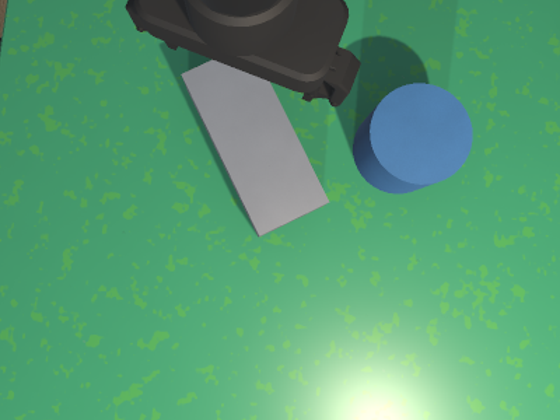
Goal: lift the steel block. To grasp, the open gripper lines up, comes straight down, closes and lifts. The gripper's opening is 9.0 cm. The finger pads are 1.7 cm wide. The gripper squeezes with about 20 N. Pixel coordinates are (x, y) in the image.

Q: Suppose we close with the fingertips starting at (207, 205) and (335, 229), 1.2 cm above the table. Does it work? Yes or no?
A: No
